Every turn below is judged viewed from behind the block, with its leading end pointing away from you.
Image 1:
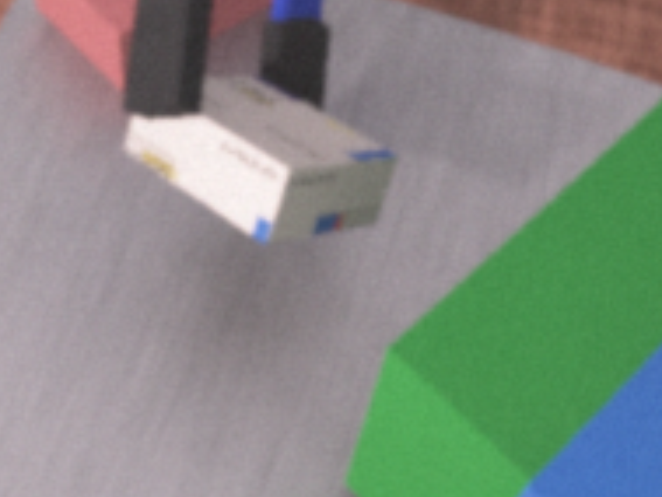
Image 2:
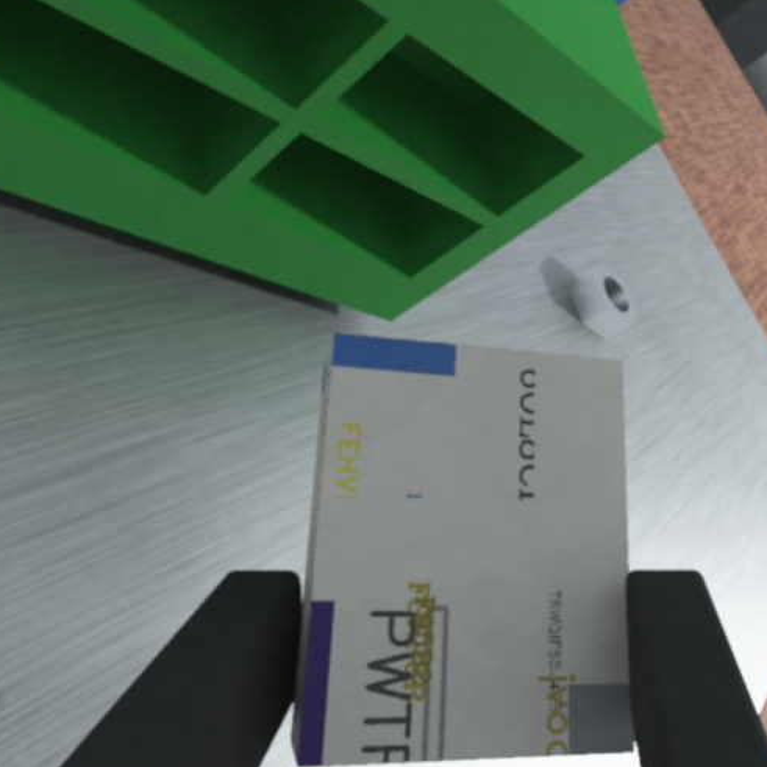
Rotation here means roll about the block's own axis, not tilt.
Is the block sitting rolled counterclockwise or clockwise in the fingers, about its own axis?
clockwise
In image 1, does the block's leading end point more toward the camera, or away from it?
toward
